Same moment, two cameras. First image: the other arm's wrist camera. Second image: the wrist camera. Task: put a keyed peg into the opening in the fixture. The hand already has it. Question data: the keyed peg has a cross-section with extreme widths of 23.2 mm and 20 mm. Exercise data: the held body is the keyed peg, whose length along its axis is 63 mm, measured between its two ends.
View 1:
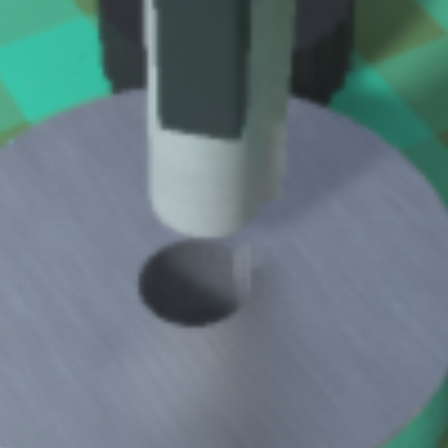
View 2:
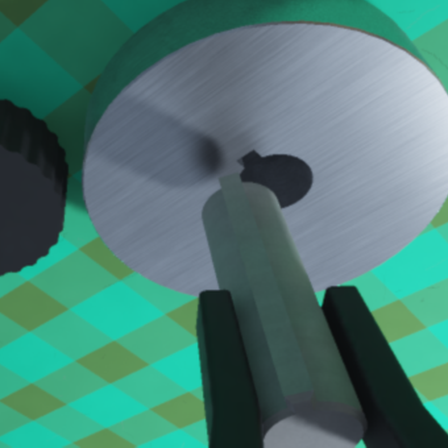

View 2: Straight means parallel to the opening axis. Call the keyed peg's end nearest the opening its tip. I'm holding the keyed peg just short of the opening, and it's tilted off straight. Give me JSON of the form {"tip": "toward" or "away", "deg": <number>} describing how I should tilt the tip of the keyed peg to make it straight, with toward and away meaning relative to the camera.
{"tip": "toward", "deg": 2}
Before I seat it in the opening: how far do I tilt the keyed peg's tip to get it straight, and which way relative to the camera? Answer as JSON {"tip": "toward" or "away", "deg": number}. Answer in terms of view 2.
{"tip": "toward", "deg": 2}
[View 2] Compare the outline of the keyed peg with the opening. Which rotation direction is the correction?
Counterclockwise
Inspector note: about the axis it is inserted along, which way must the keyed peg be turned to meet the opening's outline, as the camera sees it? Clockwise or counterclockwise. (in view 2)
counterclockwise
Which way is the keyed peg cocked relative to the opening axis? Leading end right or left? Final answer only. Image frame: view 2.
left
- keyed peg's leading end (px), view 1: (206,197)
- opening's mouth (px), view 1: (194,282)
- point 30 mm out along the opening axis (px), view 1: (188,164)
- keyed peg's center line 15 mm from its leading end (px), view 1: (207,141)
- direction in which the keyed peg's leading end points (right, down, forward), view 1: [-0.09, 0.65, 0.75]
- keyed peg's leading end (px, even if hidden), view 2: (239,209)
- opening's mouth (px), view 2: (274,182)
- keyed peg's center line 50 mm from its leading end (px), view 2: (292,375)
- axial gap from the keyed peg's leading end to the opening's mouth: 10.5 mm
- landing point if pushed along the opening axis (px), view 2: (233,182)
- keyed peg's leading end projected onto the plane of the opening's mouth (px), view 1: (208,236)
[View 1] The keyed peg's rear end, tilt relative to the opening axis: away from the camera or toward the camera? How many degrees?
toward, 4 degrees
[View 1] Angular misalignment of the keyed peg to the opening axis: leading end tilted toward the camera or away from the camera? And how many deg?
away, 4 degrees
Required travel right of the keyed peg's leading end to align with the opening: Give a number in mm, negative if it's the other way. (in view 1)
-2.9
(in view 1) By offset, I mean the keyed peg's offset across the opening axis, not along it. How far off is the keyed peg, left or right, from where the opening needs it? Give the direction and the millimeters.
2.9 mm right
